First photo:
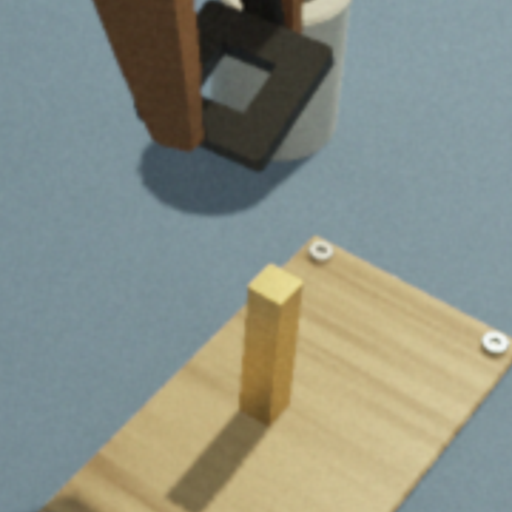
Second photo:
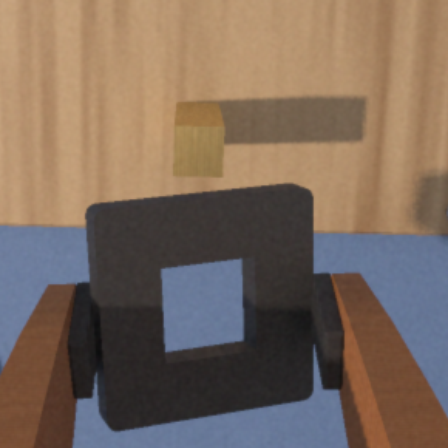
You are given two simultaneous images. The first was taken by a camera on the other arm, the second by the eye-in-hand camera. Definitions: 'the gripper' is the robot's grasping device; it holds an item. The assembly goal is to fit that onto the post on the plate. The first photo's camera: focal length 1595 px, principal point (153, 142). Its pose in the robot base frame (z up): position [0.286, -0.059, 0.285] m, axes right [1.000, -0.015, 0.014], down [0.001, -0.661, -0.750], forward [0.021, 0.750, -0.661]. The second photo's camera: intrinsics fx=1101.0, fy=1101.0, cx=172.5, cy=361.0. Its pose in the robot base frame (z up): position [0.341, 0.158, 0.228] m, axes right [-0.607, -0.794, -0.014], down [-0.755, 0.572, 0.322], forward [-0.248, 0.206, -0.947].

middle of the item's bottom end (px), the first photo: (235, 89)
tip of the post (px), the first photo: (275, 283)
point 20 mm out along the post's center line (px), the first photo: (282, 215)
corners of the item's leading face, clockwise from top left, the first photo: (211, 10), (337, 60), (261, 175), (134, 118)
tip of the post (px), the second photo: (198, 151)
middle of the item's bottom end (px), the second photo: (198, 301)
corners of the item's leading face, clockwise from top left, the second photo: (83, 203), (298, 181), (299, 388), (98, 421)
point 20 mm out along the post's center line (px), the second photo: (199, 170)
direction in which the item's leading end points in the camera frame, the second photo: [-0.32, -0.30, 0.90]
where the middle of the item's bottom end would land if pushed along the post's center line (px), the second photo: (196, 229)
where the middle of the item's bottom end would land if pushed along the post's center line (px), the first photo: (225, 255)
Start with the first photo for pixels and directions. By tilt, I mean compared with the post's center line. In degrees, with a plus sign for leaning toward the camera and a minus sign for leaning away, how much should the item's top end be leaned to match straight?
-17°
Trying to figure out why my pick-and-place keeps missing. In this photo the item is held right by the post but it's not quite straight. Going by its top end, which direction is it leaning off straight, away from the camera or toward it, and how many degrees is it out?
Toward the camera, 17°
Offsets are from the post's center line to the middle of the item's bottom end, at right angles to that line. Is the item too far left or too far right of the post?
left
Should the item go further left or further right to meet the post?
right
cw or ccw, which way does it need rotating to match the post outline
cw
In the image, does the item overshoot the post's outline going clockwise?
No.
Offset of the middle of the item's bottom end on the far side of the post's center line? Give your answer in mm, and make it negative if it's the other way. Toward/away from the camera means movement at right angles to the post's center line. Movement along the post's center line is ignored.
7.0
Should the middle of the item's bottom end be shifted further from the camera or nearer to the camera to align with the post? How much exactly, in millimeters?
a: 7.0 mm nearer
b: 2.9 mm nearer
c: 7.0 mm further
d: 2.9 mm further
a
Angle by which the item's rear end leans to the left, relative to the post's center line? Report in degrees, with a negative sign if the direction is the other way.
9
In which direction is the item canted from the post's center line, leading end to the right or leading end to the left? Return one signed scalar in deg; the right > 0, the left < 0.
9
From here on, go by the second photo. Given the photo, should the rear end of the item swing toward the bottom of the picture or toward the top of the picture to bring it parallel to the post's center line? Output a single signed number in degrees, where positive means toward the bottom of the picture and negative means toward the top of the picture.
0
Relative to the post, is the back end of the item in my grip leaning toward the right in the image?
Yes
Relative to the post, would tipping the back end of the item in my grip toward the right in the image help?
No
